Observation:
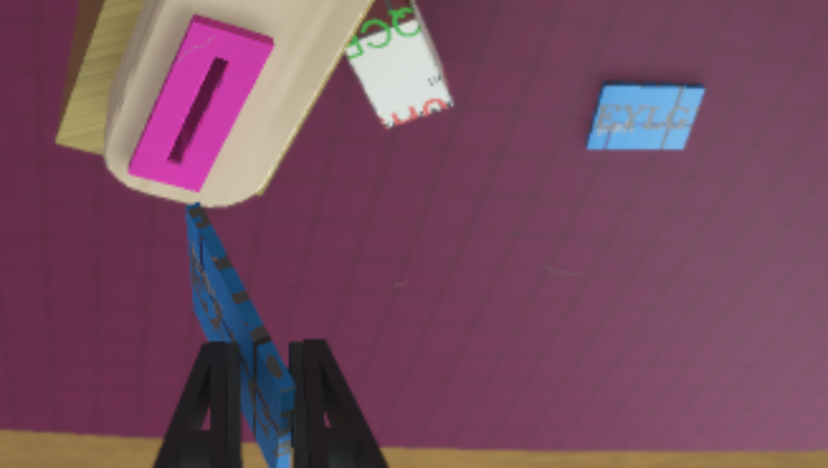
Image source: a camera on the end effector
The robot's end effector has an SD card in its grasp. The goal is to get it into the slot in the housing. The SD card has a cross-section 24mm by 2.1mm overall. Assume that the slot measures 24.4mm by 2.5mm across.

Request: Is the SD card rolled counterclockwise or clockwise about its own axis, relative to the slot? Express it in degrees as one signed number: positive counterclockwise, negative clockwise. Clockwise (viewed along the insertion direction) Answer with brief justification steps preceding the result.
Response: Across its leading end, its midline runs from (189, 260) to (202, 255)
Matched to the slot, that would run from (189, 258) to (202, 257)
So it's rolled about 23° counterclockwise
=> 23
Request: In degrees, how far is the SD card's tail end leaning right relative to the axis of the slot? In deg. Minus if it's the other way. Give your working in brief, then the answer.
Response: Leading end at (196, 258)
30 mm back along its center line: (278, 425)
If it were straight, that would be at (194, 436)
The difference has a component of 84.9 px right
At about 7.82 px/mm, that's 84.9 / 7.82 = 10.9 mm
Its tail end leans asin(10.9 / 30) = 21° that way, so its leading end points left
=> 21
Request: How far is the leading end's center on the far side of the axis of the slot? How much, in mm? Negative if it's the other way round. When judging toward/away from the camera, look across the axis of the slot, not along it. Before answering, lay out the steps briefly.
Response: Leading end at (196, 258), slot at (196, 113)
Gap along the axis ≈ 34.0 mm
Pushed straight in, it lands at (197, 106)
Its miss has a component of 6.6 px towards the camera
Scale that way ≈ 4.49 px/mm
Offset = 6.6 / 4.49 = 1.5 mm
=> -1.5
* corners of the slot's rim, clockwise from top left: (214, 58), (228, 62), (179, 164), (166, 160)
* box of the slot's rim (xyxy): [166, 58, 228, 164]
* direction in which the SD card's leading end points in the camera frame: [-0.38, -0.74, 0.55]
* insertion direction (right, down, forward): [-0.02, -0.78, 0.63]
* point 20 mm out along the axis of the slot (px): (195, 196)
